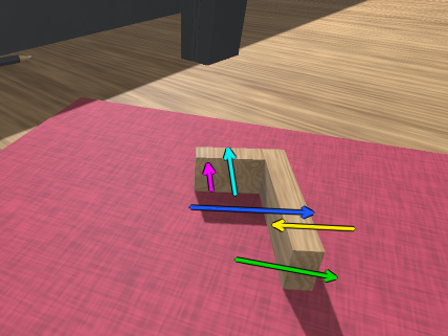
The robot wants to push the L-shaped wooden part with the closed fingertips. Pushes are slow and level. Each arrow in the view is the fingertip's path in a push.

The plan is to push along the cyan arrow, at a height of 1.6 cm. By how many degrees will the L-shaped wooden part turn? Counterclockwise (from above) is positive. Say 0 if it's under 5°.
-19
